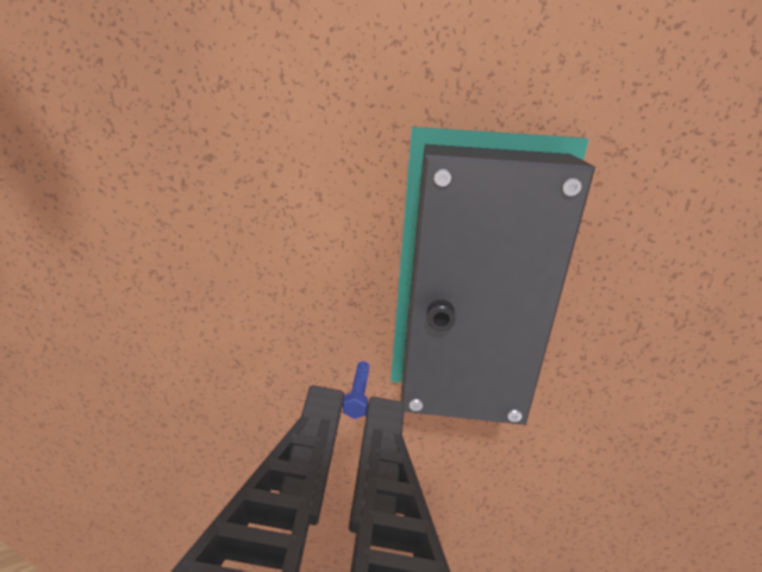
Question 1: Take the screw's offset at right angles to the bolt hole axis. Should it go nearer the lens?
Yes

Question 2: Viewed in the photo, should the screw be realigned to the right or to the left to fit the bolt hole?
Right

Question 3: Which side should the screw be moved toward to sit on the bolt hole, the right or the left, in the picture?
right
